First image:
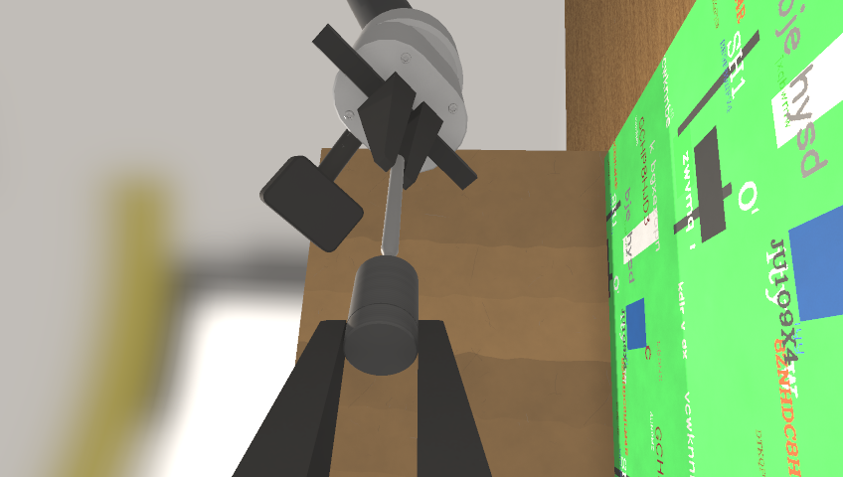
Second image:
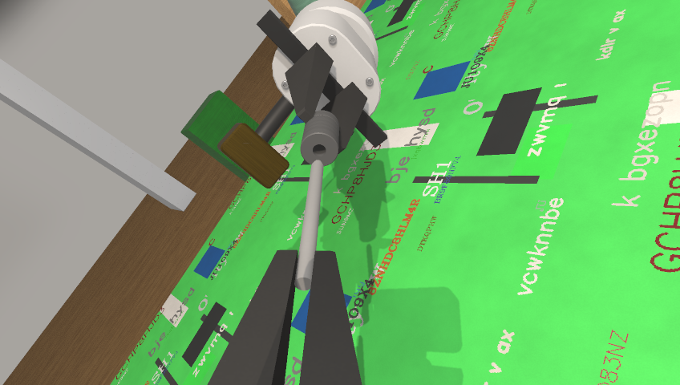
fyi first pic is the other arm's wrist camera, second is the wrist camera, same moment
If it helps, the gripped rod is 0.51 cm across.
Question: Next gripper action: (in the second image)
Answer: It's lined up and straight, so push it straight in.
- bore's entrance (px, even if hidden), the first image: (386, 280)
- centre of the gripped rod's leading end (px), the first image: (389, 256)
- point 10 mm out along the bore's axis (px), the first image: (388, 259)
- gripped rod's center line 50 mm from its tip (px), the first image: (396, 180)
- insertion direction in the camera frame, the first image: [0.01, 0.54, -0.84]
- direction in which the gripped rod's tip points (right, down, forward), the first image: [0.01, 0.54, -0.84]
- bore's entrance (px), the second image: (319, 150)
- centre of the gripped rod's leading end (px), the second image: (317, 163)
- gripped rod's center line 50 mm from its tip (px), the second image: (308, 241)
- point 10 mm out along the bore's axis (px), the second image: (318, 161)
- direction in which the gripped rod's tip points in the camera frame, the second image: [0.01, -0.55, 0.83]
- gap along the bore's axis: 11.3 mm
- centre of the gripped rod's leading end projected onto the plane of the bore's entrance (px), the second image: (319, 150)
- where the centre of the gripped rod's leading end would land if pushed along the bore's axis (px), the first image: (386, 280)

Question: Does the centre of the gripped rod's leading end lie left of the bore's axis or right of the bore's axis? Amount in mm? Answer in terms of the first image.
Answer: 0.0 mm
